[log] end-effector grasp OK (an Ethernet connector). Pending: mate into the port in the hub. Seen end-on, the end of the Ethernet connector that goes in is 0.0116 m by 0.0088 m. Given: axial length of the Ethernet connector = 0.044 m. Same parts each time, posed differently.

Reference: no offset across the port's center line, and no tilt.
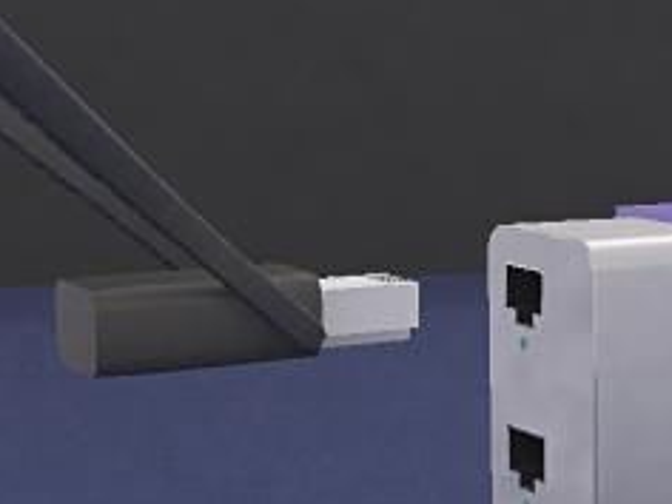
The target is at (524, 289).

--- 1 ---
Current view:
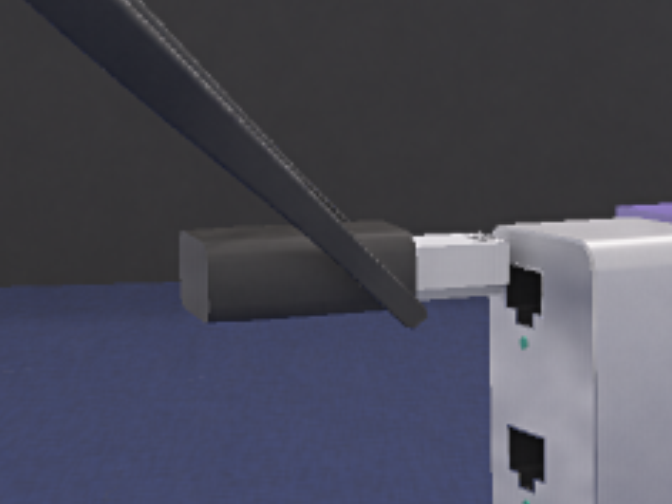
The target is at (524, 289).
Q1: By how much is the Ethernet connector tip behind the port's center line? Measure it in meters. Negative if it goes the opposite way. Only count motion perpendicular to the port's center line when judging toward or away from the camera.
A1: 0.0076
